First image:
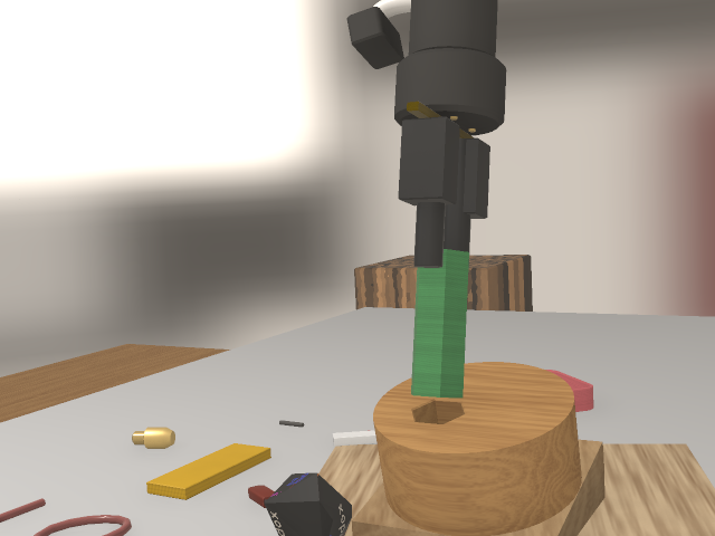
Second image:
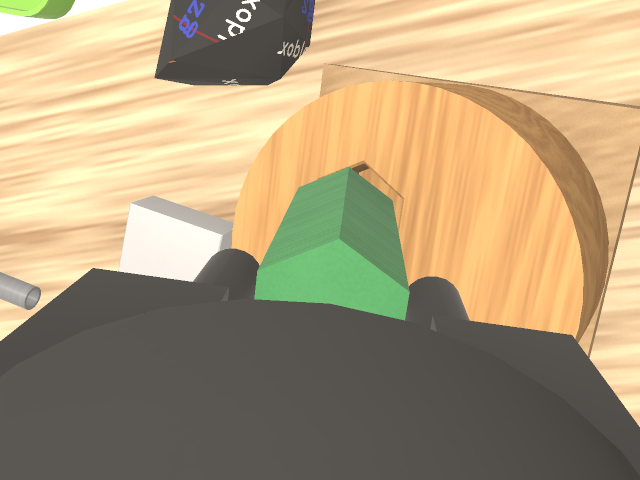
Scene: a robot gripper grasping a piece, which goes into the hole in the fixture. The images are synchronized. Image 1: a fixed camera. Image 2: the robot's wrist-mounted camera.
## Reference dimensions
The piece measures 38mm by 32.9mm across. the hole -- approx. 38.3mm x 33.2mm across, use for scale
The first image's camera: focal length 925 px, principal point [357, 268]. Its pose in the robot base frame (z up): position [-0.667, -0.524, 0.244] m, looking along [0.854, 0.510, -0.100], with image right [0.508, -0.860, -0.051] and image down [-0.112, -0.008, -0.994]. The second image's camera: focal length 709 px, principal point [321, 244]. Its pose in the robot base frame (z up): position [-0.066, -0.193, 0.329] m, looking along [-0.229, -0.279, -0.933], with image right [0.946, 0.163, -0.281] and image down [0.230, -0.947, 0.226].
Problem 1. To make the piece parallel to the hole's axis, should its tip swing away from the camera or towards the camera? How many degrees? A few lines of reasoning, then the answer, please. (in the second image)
Tip at [341, 220]
50 mm back along its center line: [336, 260]
If it were straight, that would be at [262, 246]
The difference has a component of 55.8 px towards the camera
At about 2.94 px/mm, that's 55.8 / 2.94 = 19.0 mm
Its rear end leans asin(19.0 / 50) = 22° that way, so its tip points away from the camera
Answer: towards, 22°
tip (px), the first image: [436, 396]
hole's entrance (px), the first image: [438, 411]
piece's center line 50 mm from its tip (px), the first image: [439, 322]
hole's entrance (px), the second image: [355, 215]
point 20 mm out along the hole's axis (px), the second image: [329, 223]
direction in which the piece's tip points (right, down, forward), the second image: [0.06, -0.26, 0.96]
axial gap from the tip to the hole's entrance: 11.1 mm
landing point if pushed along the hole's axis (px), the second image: [355, 215]
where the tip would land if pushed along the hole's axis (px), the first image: [438, 411]
